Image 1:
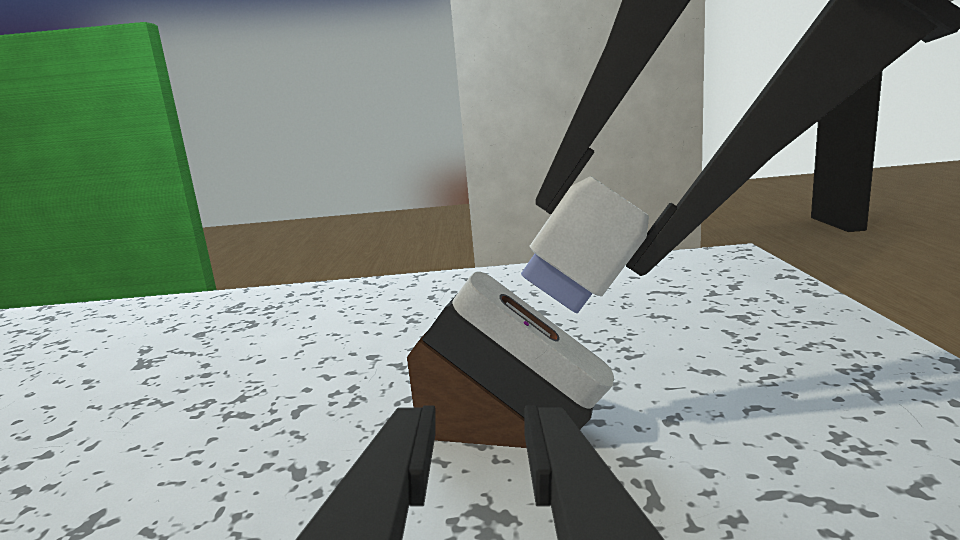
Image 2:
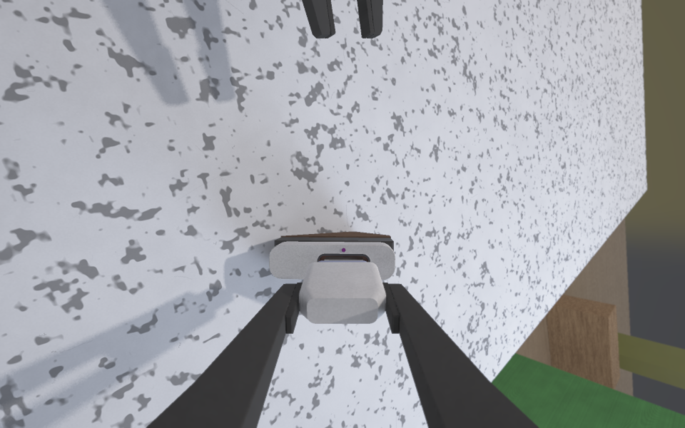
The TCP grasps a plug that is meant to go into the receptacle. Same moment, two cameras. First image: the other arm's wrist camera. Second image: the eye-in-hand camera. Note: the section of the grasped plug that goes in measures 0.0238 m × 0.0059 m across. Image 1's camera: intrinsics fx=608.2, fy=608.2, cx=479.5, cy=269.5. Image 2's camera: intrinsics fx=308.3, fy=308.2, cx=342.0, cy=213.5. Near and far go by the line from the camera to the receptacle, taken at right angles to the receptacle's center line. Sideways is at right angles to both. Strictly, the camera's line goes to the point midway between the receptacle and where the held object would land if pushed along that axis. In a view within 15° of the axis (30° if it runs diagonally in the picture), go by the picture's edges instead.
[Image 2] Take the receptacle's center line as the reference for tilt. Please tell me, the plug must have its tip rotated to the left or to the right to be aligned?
To the right.
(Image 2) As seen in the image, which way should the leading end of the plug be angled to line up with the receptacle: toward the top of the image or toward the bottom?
bottom
